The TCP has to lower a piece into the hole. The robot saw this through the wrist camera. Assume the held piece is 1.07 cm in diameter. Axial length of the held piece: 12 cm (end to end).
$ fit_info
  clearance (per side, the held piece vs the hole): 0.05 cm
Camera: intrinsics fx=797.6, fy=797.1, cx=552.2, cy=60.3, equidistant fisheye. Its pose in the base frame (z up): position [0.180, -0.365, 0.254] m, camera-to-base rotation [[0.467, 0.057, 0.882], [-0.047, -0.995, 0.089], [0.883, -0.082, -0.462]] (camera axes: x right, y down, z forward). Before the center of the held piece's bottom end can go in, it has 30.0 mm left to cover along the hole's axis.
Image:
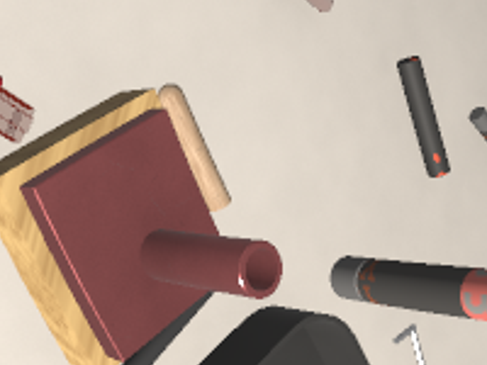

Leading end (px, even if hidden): (345, 276)
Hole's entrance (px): (261, 269)
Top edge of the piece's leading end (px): (347, 259)
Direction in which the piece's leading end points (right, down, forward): [-0.77, 0.12, 0.63]
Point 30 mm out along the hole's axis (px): (342, 280)
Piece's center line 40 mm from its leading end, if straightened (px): (481, 289)
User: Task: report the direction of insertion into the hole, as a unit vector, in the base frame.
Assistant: [0.00, 0.00, -1.00]
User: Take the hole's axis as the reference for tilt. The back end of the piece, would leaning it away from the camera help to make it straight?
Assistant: Yes
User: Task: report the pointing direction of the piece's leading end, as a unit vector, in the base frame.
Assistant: [0.20, -0.03, -0.98]
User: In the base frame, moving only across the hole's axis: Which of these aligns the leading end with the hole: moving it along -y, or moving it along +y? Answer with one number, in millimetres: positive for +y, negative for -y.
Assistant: -0.6
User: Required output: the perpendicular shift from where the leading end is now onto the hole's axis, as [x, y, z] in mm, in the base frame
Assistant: [-1.2, -0.6, 0.0]
